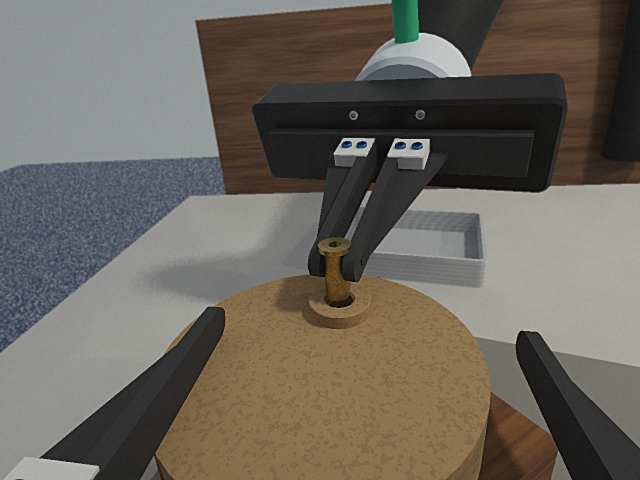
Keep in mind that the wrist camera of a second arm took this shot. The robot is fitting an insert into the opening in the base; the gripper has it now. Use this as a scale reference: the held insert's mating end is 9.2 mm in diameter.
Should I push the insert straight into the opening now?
Not yet. Move the insert 1 mm right and 2 mm towards the camera. Then guide it straight in.
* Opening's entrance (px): (339, 298)
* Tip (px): (337, 294)
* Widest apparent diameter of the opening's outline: 27 px
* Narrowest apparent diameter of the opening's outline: 15 px
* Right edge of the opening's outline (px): (353, 297)
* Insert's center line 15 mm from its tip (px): (335, 261)
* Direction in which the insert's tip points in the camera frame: [0.07, 0.90, 0.42]
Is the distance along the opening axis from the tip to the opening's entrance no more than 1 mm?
Yes
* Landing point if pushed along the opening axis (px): (337, 295)
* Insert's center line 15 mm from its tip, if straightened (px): (335, 261)
